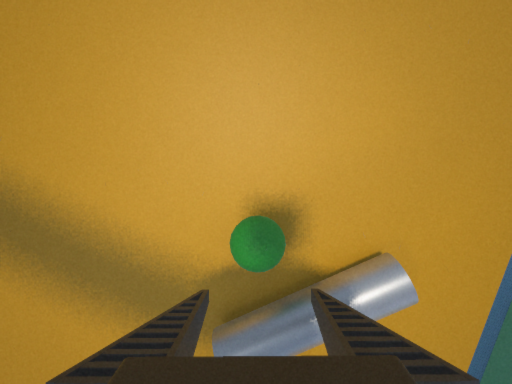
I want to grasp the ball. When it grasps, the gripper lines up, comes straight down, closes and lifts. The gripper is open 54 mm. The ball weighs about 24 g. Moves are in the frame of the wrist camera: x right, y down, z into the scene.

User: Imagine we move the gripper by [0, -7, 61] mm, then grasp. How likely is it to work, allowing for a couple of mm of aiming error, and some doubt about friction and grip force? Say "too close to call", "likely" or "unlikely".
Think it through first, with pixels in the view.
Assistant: Open fingertips: [222, 256] and [294, 255]
Their height above the table: 25 mm
Way in: clear.
The fingers overlap it by 17 mm from their tips.
Width at the pads: 39 mm
Once gripped, the pads press on it about 15° from head-on.
Weight: about 24 g
Center of mass: [257, 243], 8 mm horizontally from the middle of where it's gripped
The pads can hold that.
Answer: likely
